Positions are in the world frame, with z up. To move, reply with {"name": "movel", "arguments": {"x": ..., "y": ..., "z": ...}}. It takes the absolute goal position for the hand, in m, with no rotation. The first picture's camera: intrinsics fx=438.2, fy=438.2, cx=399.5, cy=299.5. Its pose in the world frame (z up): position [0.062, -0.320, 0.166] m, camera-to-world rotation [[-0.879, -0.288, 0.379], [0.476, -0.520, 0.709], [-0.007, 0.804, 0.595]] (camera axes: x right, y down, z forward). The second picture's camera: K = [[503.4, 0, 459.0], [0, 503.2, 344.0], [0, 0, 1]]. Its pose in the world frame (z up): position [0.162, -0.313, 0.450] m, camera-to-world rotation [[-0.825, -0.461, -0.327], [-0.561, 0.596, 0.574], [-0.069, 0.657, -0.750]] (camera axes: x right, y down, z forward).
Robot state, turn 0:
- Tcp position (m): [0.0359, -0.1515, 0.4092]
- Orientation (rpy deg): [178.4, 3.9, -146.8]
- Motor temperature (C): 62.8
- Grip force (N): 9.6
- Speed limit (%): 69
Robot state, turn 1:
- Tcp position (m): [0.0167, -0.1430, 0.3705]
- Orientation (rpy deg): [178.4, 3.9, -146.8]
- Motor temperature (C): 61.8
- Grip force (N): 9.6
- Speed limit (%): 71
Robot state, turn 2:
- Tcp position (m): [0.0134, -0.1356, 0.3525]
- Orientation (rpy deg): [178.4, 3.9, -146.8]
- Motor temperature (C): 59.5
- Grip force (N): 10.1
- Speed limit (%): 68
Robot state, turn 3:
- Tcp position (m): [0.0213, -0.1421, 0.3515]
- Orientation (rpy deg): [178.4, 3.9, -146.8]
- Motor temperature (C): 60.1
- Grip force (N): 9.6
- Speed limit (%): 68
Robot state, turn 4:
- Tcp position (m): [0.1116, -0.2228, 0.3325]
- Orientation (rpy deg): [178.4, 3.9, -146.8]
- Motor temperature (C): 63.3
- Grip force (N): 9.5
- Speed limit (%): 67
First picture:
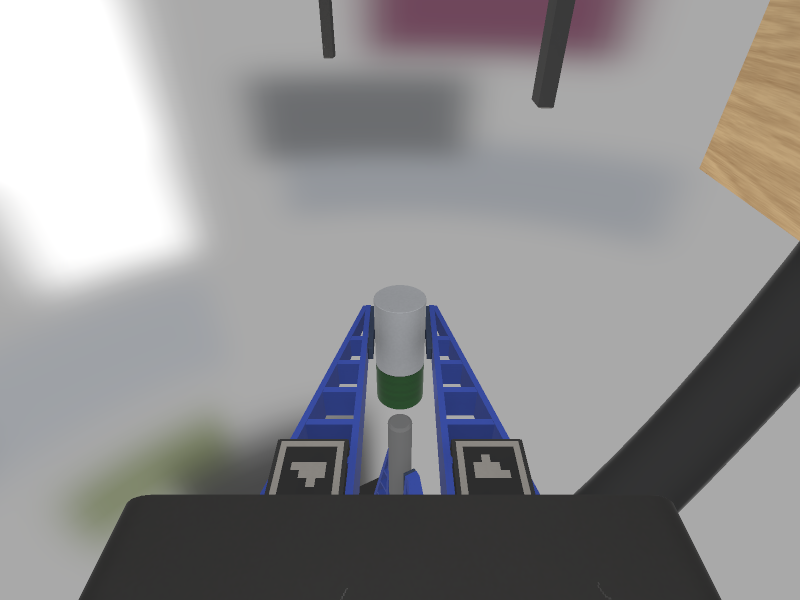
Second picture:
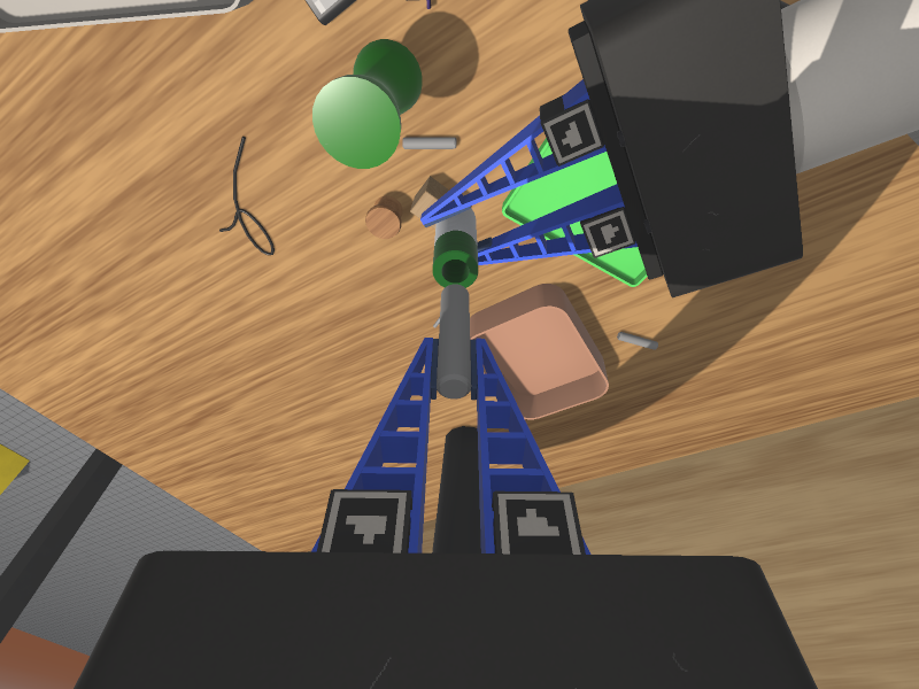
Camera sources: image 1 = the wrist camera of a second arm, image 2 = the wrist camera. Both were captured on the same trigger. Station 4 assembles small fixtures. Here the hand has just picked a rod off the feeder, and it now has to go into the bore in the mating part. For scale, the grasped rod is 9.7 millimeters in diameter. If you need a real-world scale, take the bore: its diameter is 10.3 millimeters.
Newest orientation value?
[178.4, 3.9, -146.8]
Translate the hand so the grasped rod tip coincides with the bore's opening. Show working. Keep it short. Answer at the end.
Now at [0.1116, -0.2228, 0.3325]
Move by [0.0006, 0.0009, -0.0150]
x: 0.1116 + 0.0006 = 0.1122
y: -0.2228 + 0.0009 = -0.2219
z: 0.3325 - 0.0150 = 0.3175
Answer: {"name": "movel", "arguments": {"x": 0.1122, "y": -0.2219, "z": 0.3175}}
